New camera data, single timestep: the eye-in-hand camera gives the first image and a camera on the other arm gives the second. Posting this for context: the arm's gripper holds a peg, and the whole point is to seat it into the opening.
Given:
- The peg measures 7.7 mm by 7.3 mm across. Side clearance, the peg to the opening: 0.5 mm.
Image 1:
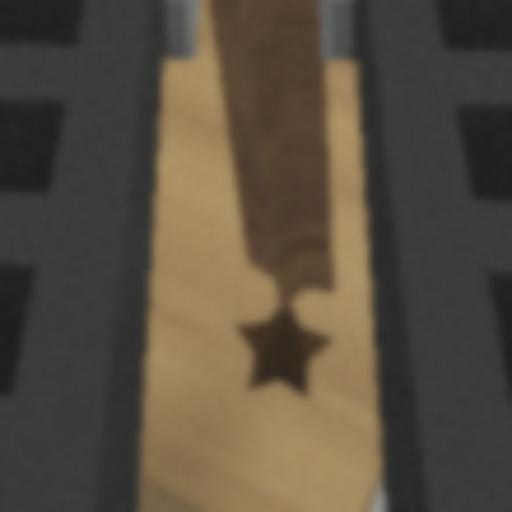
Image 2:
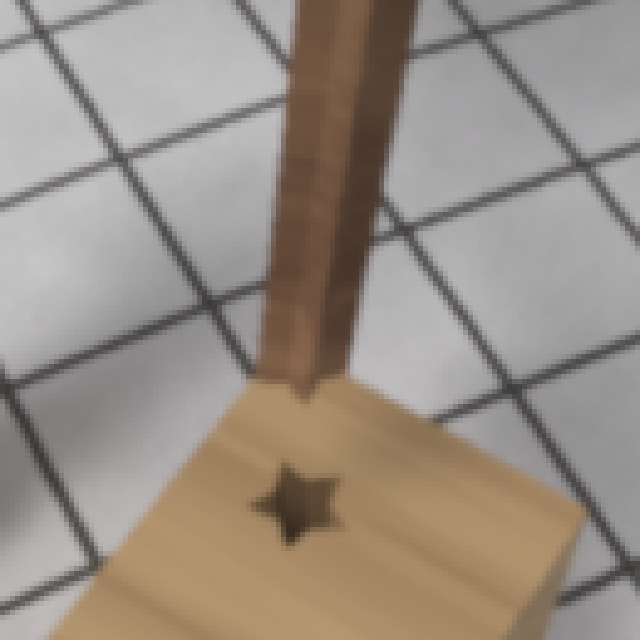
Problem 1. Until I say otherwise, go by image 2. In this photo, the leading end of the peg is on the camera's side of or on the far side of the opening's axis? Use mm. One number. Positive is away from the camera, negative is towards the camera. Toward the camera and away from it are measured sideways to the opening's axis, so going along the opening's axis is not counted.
+0.1
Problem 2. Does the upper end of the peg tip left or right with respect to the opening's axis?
Right
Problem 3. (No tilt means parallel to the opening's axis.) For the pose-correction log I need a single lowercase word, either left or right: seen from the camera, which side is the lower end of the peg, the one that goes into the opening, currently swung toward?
left
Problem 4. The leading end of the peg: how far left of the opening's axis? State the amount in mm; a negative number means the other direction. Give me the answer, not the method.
+0.7
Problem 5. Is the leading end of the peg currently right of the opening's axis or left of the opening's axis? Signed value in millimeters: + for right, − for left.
-0.7
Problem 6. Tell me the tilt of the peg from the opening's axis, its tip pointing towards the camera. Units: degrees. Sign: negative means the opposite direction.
-2
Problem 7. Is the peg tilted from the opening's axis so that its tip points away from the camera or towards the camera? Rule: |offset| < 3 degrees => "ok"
ok
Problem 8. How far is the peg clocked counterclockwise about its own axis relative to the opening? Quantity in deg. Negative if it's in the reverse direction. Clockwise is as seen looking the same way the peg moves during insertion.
+24
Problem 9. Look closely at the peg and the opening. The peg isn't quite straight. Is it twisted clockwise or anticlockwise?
anticlockwise
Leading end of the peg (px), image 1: [295, 263]
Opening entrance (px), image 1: [282, 349]
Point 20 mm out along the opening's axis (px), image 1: [286, 275]
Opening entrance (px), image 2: [300, 504]
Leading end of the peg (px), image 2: [298, 364]
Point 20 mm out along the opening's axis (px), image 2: [306, 385]
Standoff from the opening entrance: 22.9 mm
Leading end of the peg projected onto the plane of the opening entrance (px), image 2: [293, 502]
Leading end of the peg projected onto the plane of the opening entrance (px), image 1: [289, 349]
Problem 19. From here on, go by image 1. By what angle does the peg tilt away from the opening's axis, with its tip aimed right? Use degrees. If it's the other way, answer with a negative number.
+4
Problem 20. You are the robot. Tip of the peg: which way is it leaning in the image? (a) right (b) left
a
